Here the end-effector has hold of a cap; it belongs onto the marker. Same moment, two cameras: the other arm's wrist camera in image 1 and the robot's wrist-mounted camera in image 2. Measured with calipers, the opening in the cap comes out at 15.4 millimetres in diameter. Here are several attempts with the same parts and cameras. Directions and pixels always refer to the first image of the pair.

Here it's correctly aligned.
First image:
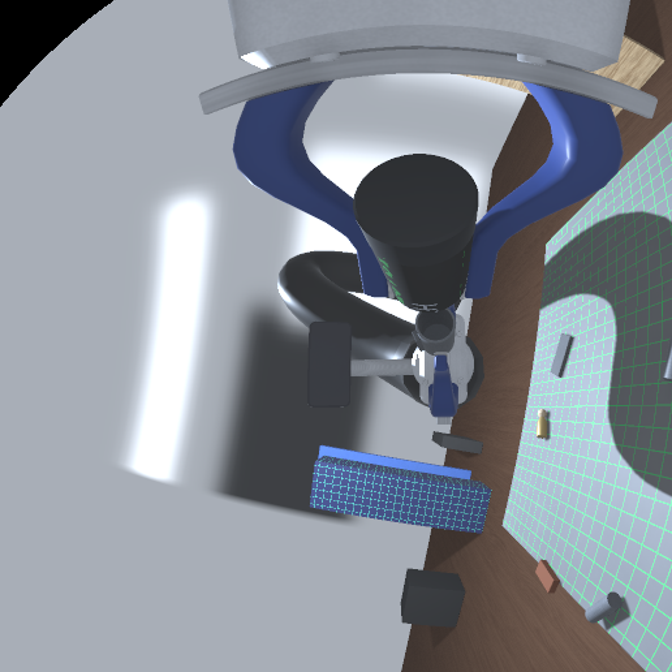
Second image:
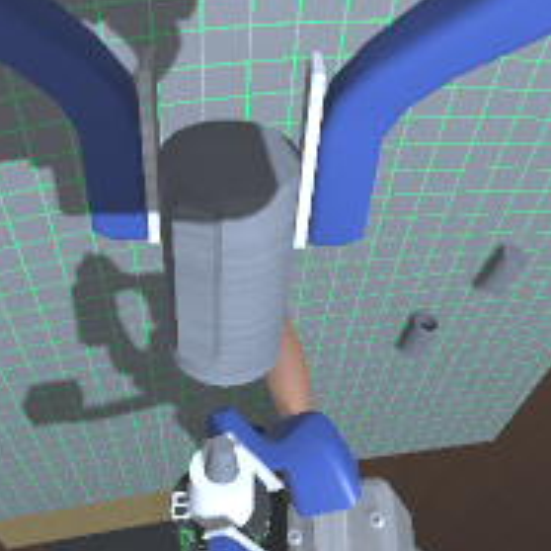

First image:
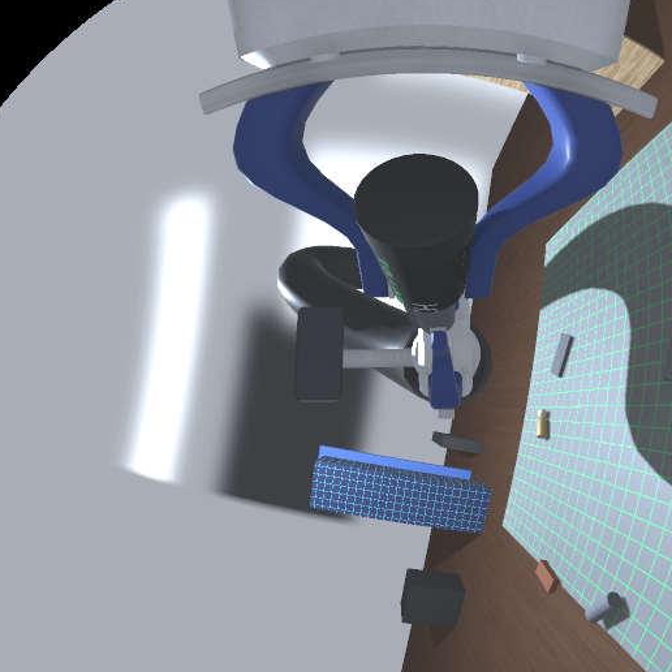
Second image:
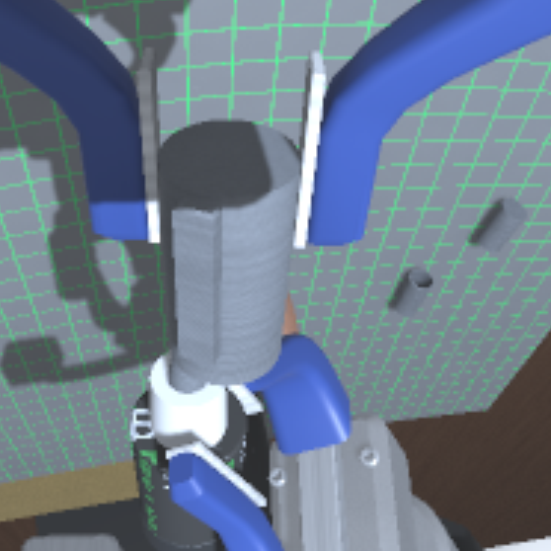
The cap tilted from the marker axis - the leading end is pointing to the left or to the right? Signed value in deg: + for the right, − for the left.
-1
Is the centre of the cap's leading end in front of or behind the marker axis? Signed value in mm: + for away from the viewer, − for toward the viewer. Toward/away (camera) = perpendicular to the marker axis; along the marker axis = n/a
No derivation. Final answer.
6
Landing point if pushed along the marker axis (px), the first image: (429, 286)

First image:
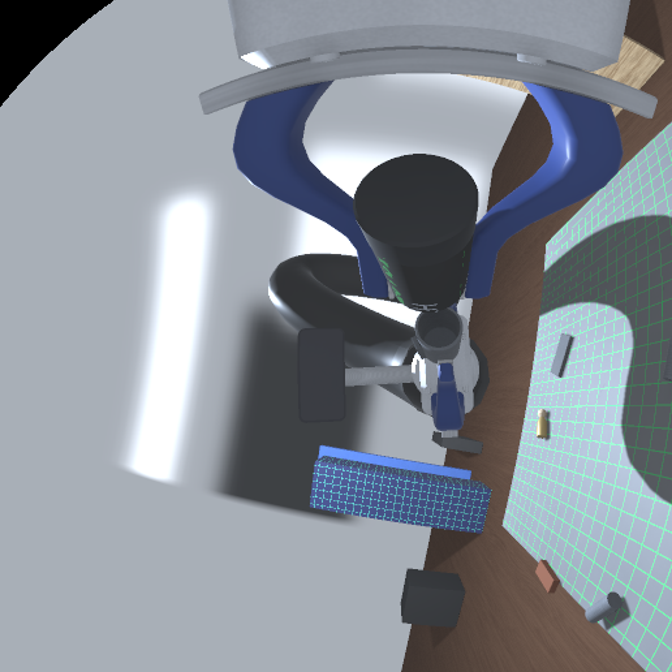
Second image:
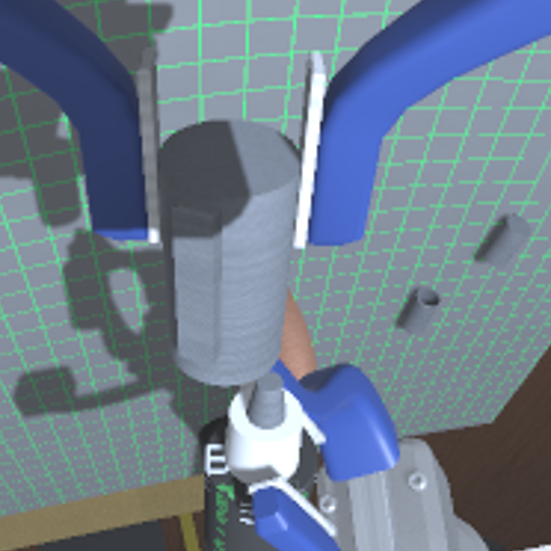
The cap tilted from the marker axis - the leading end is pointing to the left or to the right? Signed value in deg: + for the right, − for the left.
0
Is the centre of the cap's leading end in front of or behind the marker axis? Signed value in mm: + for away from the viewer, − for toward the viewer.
-7
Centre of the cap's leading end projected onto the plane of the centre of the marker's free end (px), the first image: (438, 321)

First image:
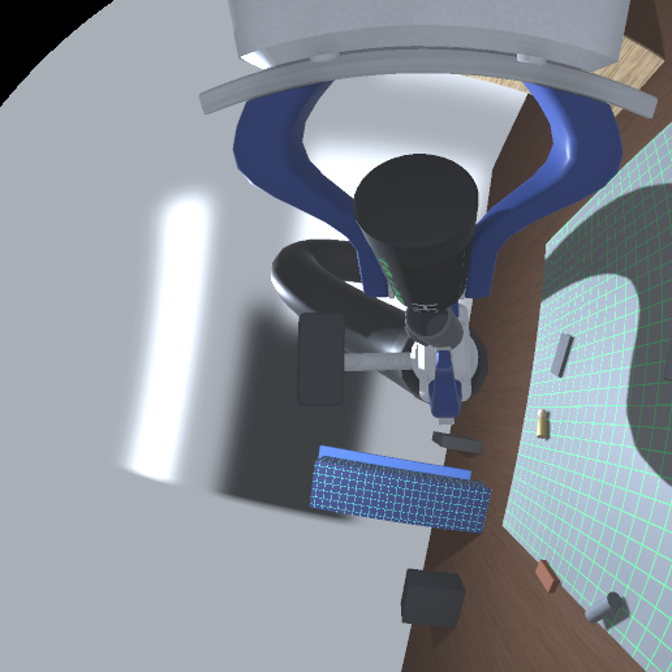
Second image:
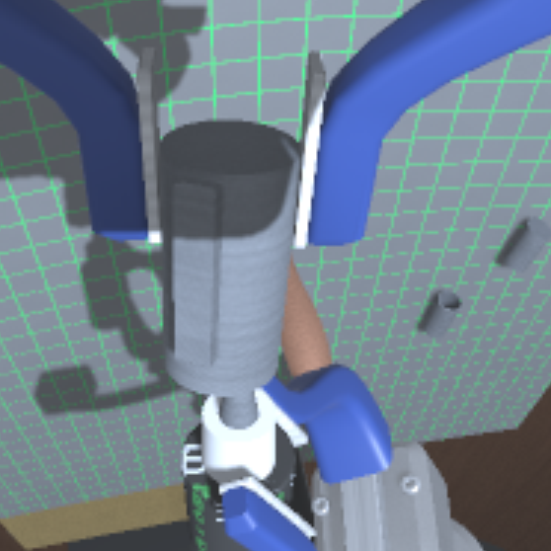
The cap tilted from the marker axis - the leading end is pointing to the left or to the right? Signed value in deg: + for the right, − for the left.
-10
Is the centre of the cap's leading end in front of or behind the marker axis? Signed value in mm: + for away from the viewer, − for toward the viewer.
-2
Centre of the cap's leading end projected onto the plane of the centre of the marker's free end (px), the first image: (425, 309)

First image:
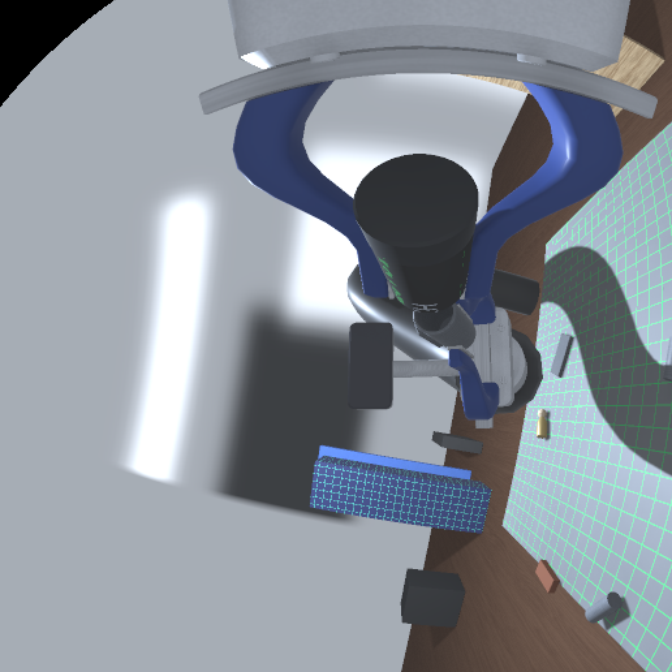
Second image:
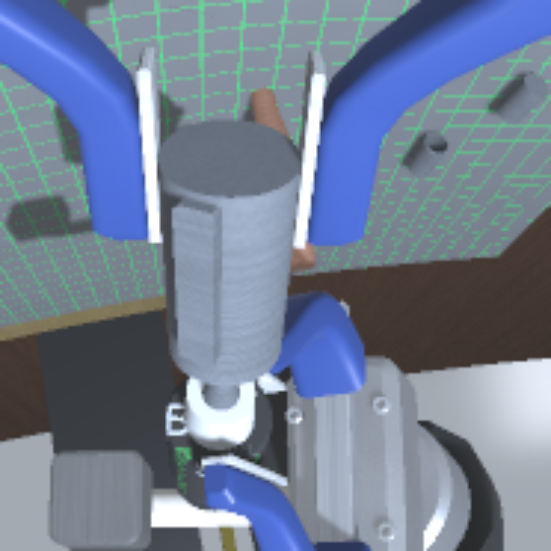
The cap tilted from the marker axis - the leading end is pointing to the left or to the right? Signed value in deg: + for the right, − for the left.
-16
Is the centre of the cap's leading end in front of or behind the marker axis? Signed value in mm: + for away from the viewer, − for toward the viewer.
0
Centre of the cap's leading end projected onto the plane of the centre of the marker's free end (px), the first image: (432, 302)
